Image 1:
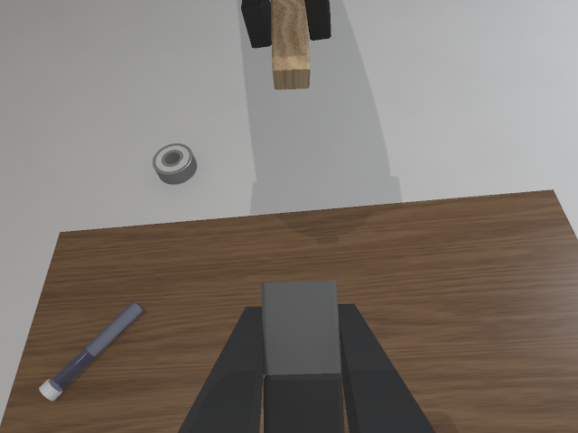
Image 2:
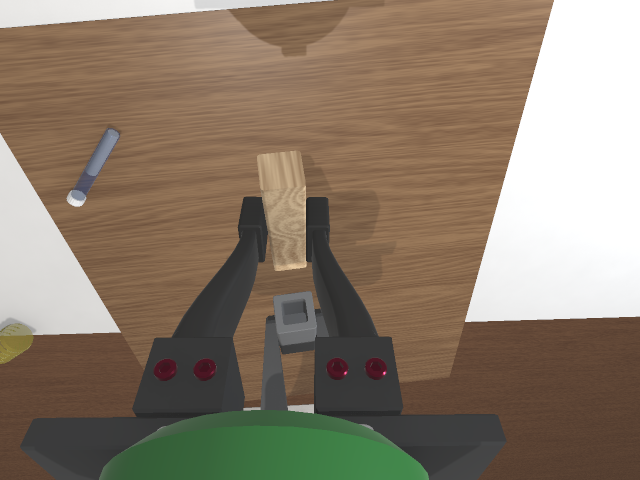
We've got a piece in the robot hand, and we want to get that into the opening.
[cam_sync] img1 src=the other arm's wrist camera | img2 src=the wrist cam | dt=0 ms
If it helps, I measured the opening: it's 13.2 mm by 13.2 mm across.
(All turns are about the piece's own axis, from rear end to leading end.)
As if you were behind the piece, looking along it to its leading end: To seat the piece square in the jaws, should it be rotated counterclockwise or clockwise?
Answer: clockwise

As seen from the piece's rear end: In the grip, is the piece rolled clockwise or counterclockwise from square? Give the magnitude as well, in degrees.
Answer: counterclockwise, 8 degrees

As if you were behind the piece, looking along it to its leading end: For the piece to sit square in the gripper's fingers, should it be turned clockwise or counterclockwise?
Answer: clockwise
